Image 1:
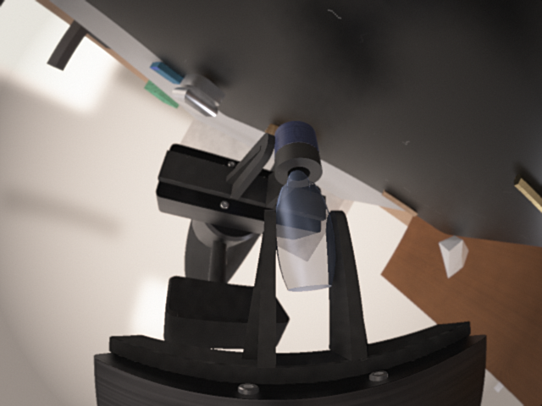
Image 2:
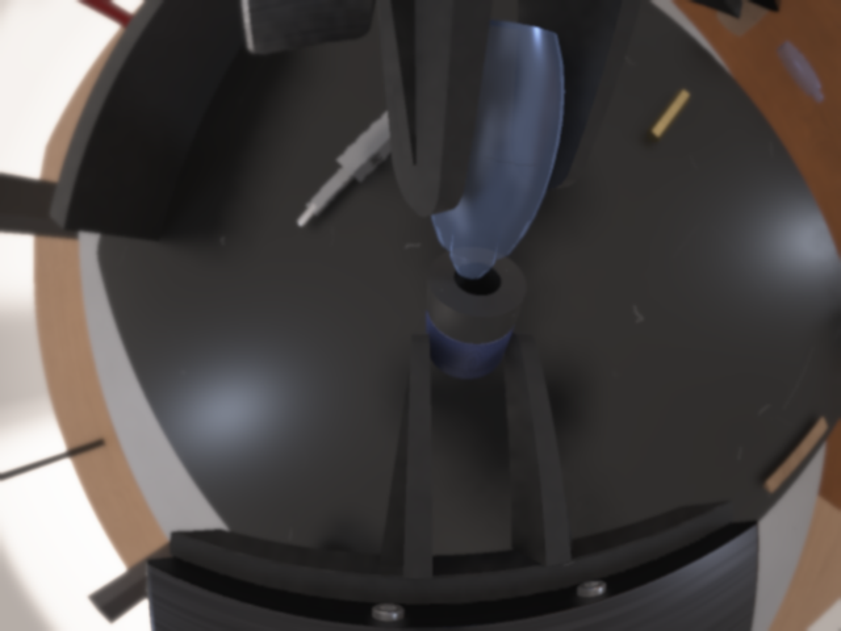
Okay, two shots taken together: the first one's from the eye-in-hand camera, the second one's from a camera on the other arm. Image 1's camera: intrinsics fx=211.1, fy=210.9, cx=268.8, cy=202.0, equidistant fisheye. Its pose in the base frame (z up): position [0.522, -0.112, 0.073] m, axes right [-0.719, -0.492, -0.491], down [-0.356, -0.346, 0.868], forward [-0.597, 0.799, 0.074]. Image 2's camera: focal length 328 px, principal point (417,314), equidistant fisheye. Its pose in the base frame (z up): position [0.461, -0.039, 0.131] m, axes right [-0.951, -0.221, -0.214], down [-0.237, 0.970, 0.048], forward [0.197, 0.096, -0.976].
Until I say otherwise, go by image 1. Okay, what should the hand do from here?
Swing the held object's rear end 3 deg left, pivoting on its tip. Shift the held object 0.8 mm right and 1.7 mm away from the camera. Then slide it straight in.

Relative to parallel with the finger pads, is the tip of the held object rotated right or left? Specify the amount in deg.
Left, 2 deg
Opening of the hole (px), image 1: (298,174)
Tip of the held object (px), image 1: (296,174)
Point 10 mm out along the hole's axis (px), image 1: (300,193)
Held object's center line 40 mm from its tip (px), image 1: (308,271)
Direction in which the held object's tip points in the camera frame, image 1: [-0.03, -0.85, 0.52]
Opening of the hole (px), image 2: (477,278)
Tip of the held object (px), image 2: (470,268)
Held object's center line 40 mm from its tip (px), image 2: (501,62)
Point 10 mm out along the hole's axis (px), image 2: (484,239)
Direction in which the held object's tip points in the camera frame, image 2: [-0.03, 0.67, 0.74]
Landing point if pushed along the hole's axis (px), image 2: (469,275)
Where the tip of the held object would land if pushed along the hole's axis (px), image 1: (296,171)
